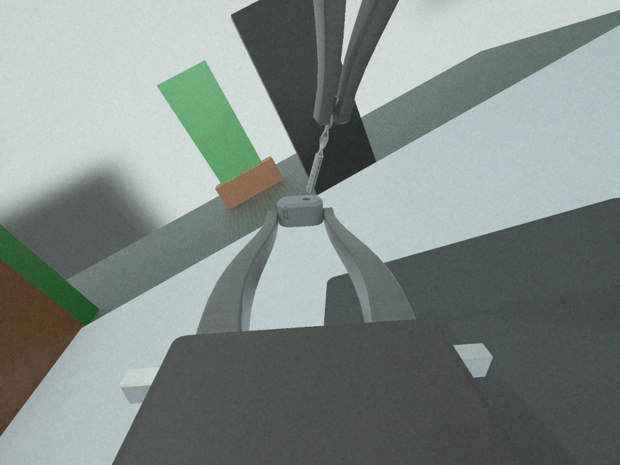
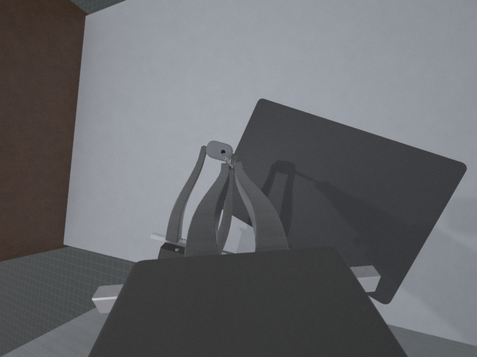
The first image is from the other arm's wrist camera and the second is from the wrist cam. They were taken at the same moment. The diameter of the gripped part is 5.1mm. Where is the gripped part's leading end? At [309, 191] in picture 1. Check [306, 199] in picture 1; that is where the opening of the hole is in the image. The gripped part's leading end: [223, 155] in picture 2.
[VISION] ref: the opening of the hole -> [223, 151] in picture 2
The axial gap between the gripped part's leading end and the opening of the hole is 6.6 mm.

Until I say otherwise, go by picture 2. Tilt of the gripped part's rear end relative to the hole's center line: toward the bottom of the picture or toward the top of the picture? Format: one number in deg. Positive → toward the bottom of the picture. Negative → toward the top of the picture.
17.4

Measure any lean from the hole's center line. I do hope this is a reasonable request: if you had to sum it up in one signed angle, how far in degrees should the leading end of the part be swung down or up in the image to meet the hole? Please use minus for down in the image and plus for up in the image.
-17.4°
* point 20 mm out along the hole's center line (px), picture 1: [305, 171]

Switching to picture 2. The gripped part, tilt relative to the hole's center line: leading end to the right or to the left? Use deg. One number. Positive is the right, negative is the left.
-10.9

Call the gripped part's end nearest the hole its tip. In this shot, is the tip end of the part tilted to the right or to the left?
It's tilted to the left.
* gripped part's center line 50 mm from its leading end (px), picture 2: [231, 165]
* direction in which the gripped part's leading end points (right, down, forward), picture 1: [-0.24, 0.75, 0.62]
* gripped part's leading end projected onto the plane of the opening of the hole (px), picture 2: [223, 155]
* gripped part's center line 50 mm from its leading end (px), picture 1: [329, 118]
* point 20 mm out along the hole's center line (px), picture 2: [222, 149]
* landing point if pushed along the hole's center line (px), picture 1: [309, 200]

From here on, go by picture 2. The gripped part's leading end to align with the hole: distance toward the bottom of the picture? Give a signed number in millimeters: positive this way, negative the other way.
-4

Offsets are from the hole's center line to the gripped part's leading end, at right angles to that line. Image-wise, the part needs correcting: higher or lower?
Higher

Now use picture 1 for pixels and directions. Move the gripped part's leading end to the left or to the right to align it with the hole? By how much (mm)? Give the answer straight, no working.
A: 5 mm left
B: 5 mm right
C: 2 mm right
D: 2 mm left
D
